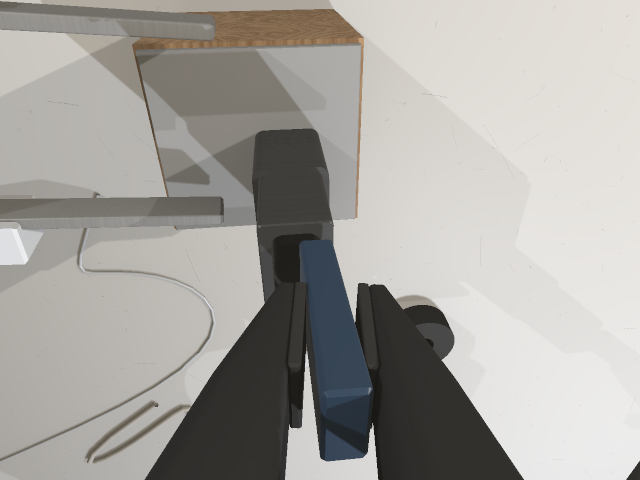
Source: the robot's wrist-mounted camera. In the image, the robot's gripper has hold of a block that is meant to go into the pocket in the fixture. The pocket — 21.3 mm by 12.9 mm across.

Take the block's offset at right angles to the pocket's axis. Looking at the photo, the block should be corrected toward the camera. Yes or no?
No

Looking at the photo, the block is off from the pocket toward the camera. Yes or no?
Yes

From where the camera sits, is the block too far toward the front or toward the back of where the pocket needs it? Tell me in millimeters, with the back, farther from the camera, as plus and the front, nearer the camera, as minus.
-1.9 mm

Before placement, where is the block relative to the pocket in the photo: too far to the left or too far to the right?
It's too far to the right.

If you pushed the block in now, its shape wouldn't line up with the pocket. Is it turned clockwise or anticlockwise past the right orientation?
It's turned clockwise past it.

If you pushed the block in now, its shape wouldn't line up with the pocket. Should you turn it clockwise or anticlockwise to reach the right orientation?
Turn it anticlockwise.

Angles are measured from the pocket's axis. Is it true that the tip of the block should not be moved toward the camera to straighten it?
No

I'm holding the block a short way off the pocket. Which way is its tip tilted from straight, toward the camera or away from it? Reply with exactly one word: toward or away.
away

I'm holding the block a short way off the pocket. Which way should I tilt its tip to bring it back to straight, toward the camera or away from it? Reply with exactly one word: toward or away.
toward
